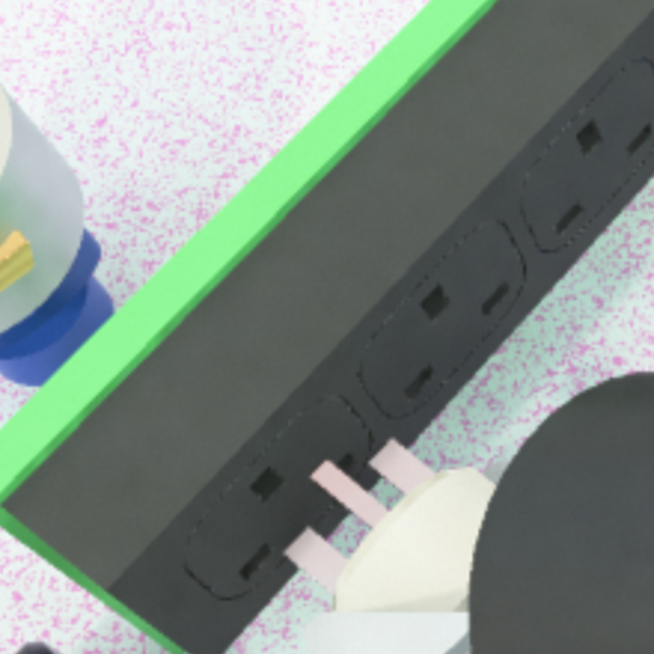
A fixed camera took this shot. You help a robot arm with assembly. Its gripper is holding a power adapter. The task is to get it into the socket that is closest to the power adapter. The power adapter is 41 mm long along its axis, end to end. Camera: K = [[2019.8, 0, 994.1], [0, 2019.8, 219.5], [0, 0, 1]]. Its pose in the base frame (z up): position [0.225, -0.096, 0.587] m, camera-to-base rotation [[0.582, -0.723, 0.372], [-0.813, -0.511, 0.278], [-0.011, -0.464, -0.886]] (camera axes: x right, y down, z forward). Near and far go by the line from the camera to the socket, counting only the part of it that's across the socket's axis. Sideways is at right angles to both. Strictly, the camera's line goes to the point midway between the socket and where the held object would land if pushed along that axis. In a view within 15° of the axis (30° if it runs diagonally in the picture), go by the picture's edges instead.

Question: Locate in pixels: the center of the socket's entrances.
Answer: (282, 498)

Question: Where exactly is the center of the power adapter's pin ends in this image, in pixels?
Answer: (329, 482)

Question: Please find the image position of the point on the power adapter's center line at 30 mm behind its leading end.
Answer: (451, 583)

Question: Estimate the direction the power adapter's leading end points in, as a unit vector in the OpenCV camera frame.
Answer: [-0.79, -0.59, 0.15]

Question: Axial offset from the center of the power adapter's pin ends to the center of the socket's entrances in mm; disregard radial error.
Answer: 4.9 mm

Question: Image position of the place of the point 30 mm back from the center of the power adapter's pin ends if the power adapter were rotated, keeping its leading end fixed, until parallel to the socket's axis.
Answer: (449, 574)

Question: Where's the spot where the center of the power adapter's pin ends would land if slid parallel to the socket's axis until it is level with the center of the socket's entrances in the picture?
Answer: (309, 468)

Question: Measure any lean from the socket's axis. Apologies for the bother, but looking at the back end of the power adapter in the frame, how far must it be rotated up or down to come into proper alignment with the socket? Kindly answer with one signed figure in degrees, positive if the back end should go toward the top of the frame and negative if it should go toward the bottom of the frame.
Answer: +2°

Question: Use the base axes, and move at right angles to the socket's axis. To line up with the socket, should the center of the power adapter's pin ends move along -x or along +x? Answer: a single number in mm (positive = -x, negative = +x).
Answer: +7.2

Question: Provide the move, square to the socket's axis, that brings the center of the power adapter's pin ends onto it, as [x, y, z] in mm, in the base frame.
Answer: [-7.2, 0.0, -0.1]

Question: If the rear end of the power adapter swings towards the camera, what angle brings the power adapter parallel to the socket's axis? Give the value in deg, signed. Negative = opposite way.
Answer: +9

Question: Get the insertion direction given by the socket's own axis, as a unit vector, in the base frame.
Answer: [0.00, 1.00, 0.00]
